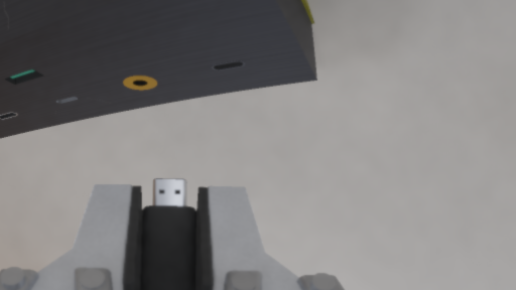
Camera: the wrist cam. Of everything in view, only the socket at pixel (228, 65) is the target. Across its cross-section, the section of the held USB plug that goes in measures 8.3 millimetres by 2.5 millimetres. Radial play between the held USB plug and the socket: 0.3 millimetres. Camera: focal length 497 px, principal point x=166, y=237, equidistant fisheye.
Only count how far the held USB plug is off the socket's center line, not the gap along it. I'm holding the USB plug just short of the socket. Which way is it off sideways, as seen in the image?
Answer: Left.
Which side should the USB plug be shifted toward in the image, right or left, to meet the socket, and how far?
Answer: Right, 15 mm
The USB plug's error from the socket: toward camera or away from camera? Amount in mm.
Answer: Toward camera, 13 mm.
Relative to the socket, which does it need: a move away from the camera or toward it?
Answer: away
